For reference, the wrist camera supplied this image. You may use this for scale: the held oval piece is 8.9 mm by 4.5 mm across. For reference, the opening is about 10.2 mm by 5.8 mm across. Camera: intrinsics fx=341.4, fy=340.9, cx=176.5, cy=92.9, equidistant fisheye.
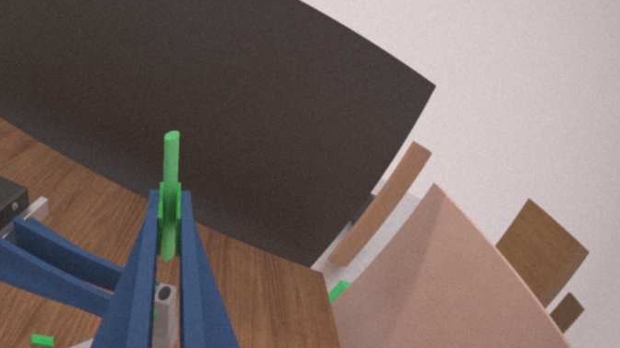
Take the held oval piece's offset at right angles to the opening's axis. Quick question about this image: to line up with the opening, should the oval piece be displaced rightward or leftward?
It should be displaced leftward.
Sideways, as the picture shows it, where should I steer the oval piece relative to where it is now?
Further left
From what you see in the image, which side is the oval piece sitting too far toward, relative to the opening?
The right
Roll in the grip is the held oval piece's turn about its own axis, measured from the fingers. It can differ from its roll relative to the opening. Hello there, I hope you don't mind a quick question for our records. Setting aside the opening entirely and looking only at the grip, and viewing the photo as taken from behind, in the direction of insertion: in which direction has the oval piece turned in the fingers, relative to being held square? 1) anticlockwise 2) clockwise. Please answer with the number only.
2
